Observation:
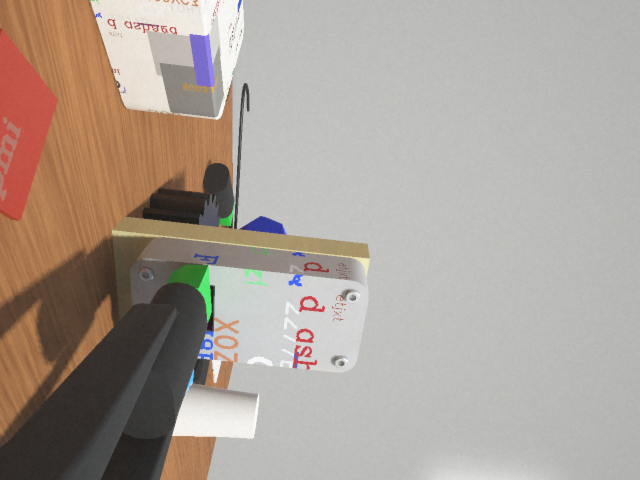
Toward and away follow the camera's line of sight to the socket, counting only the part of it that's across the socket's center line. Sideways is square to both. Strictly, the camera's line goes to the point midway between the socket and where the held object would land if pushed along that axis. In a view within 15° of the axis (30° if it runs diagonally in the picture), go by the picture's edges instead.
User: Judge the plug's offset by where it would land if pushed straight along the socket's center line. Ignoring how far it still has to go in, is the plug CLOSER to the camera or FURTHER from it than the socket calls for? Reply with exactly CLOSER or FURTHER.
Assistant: CLOSER

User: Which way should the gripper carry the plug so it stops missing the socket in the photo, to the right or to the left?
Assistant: It should carry it to the right.

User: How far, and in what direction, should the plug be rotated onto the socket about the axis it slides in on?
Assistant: 5 degrees clockwise

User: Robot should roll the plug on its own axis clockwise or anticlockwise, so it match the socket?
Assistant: clockwise

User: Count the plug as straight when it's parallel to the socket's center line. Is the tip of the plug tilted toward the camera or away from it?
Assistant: away

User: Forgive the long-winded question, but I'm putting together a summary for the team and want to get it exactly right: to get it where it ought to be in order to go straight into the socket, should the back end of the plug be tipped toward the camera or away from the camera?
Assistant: Away
